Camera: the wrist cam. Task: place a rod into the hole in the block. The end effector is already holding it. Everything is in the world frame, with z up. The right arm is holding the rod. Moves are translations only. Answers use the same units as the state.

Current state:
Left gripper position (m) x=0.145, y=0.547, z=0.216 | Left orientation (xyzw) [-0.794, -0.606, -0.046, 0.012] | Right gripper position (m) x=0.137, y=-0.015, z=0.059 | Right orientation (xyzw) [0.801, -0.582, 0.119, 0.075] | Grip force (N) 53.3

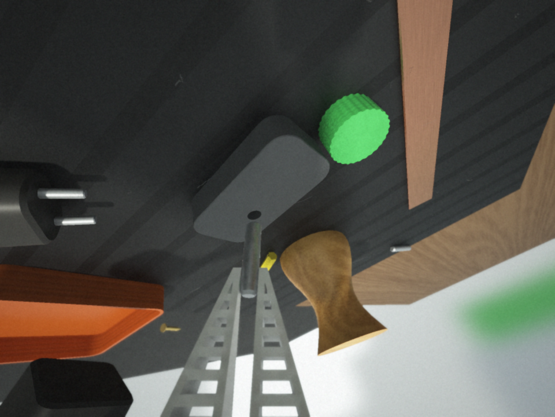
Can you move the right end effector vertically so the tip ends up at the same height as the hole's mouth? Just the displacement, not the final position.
x=0.000, y=0.000, z=-0.018
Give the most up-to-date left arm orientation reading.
[-0.794, -0.606, -0.046, 0.012]
